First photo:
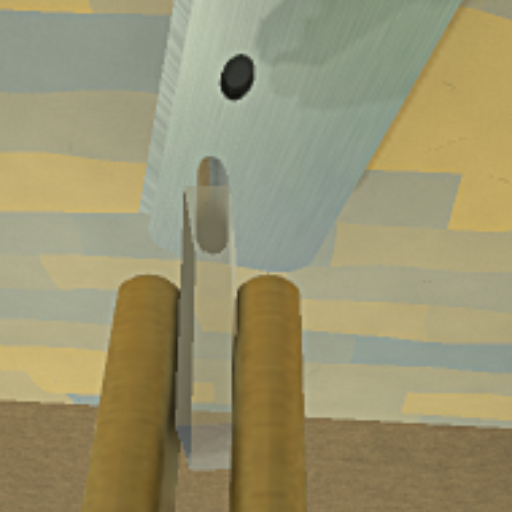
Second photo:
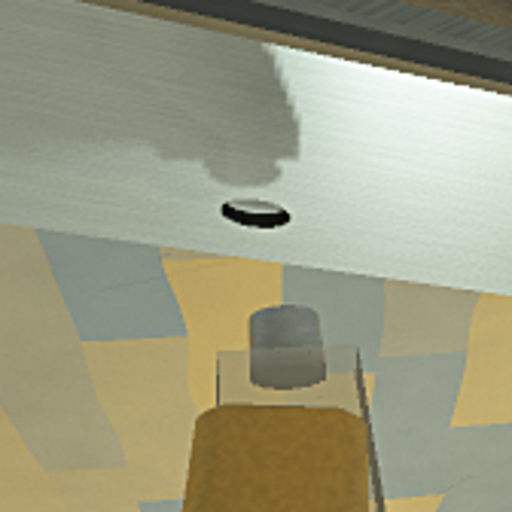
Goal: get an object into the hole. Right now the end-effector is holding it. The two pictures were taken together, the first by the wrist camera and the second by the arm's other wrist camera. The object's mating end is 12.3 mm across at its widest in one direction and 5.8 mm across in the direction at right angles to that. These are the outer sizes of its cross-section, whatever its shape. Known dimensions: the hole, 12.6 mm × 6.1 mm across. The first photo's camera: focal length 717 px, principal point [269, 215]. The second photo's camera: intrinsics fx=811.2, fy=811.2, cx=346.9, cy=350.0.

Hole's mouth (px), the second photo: [256, 214]

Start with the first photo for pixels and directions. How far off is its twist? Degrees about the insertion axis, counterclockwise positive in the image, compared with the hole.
+14

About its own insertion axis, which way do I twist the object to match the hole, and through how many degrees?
Clockwise, through 14 degrees.

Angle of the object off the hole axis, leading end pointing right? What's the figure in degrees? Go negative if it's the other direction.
-6
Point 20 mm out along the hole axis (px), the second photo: [258, 295]
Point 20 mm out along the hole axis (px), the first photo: [227, 152]
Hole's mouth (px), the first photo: [237, 78]
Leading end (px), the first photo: [212, 175]
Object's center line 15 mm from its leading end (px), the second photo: [289, 382]
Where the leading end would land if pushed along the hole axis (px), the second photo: [278, 225]
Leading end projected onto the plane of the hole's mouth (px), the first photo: [224, 92]

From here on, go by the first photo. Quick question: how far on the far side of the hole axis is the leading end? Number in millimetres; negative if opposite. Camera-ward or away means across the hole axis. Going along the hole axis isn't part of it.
4.5

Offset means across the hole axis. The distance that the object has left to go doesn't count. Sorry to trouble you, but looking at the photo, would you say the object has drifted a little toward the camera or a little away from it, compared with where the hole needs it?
away
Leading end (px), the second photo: [283, 316]
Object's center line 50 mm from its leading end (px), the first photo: [209, 435]
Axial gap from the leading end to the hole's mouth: 22.5 mm

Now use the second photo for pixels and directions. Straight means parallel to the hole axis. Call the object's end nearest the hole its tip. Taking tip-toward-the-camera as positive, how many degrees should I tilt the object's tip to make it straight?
6 degrees
